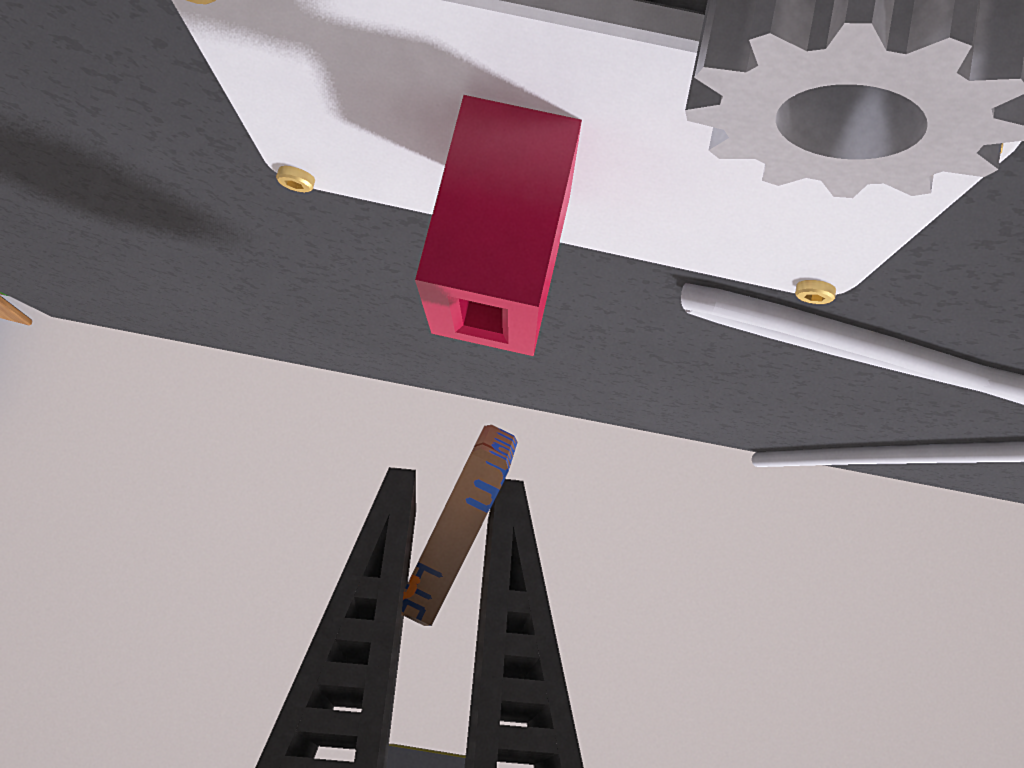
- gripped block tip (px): (498, 441)
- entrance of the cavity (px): (479, 321)
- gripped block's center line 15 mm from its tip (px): (446, 547)
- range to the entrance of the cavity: 12.2 cm
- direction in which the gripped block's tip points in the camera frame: [0.43, -0.88, -0.19]
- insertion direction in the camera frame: [0.22, -0.95, 0.20]
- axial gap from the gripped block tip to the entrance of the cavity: 15.3 mm
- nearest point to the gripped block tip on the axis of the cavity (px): (451, 436)
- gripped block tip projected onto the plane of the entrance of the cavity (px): (526, 321)

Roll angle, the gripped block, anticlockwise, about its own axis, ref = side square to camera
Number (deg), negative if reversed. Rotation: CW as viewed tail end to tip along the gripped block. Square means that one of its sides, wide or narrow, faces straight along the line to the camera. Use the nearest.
-1

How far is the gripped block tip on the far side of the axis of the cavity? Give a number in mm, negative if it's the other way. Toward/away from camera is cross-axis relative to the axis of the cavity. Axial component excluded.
-5.2

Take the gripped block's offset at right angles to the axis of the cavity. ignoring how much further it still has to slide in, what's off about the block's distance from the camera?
it's too close

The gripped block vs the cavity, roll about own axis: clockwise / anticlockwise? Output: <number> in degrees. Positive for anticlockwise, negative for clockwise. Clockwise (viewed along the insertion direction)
-3

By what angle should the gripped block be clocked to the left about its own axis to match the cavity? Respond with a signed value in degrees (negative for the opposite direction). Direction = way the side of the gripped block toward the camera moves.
+3

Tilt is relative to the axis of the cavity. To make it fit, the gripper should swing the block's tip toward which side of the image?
Left

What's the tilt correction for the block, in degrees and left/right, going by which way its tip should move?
12° left

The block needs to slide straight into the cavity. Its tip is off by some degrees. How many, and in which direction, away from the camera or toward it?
23 degrees, toward the camera.

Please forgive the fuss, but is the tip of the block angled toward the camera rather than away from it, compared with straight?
Yes
